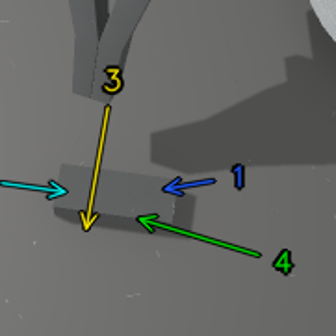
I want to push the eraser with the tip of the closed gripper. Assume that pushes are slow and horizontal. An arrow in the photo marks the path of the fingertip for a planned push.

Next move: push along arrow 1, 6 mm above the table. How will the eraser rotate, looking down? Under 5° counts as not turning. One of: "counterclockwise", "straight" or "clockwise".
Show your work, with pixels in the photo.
The push goes from (213, 180) to (165, 189).
In the photo, it goes mostly left.
The center of mass is at (115, 197).
The push's line passes through the center of mass.
Pushing left, through the center of mass, slides it with almost no turn.
Answer: straight
